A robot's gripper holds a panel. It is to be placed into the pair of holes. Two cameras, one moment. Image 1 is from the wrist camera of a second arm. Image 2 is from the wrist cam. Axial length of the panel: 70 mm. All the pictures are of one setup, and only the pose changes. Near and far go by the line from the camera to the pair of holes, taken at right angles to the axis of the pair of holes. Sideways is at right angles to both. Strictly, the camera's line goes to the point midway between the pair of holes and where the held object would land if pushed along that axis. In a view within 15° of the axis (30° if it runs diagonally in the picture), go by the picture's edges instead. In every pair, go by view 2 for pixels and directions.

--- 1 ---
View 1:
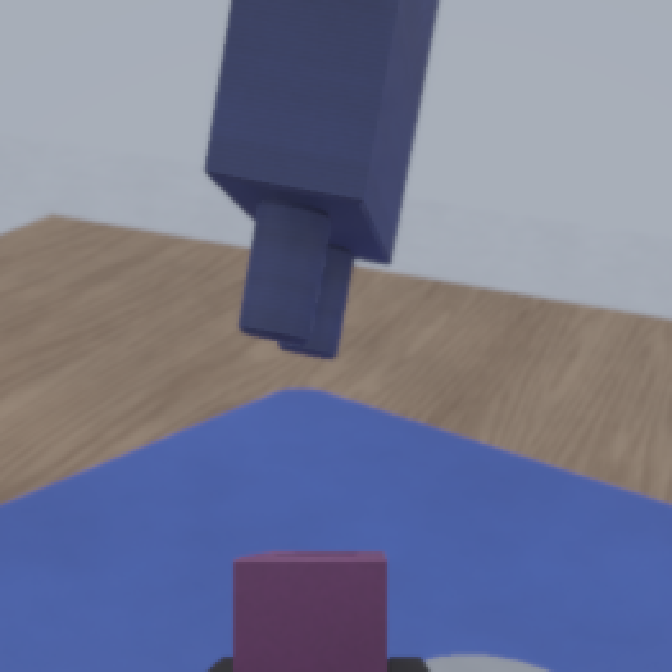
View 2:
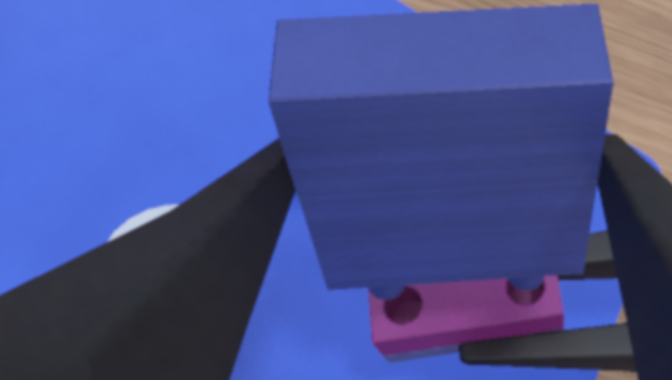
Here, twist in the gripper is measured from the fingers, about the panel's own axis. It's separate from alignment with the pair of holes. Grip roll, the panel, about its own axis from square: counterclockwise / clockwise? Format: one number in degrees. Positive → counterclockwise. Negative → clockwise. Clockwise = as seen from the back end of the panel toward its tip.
3
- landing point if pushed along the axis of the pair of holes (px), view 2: (467,308)

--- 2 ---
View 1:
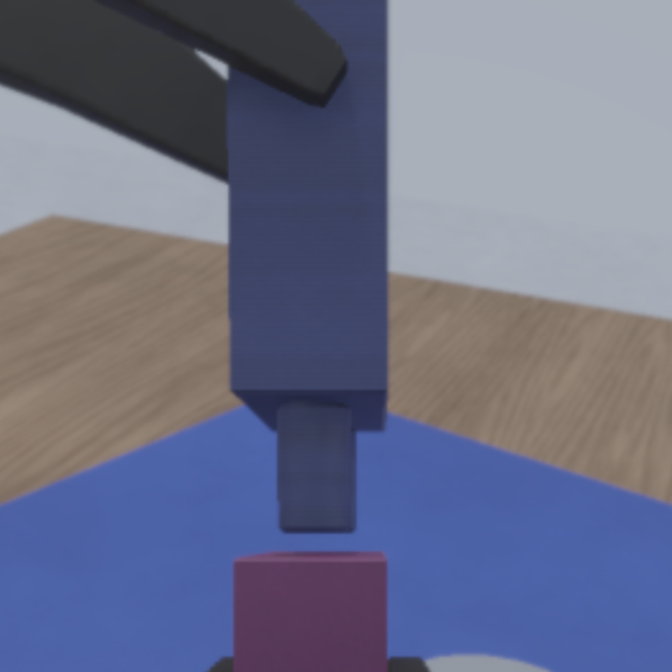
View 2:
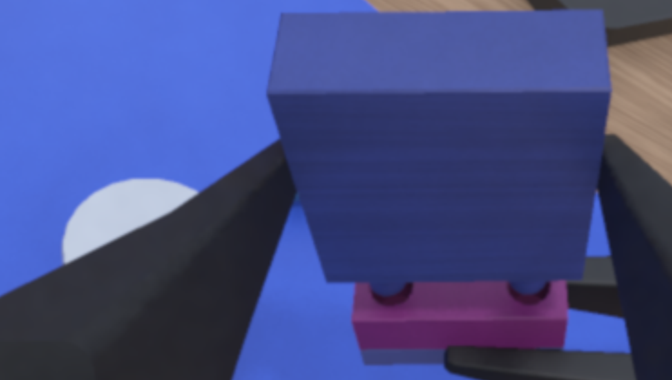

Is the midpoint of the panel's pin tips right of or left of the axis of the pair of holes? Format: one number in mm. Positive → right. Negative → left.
0

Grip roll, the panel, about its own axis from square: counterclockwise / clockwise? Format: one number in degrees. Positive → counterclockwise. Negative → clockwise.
0
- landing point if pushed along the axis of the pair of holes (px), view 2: (458,284)
